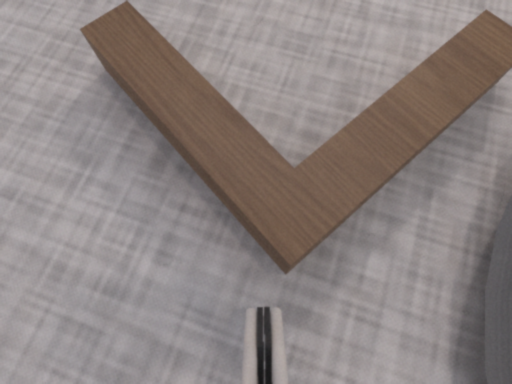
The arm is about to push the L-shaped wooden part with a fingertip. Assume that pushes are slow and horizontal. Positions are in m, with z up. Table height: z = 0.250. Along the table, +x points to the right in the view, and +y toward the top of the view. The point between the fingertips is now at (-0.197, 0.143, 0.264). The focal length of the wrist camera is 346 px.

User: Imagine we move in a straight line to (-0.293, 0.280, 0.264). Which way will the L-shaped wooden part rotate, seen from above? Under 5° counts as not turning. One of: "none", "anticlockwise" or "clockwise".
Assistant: none

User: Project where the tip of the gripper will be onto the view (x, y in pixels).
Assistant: (51, 8)
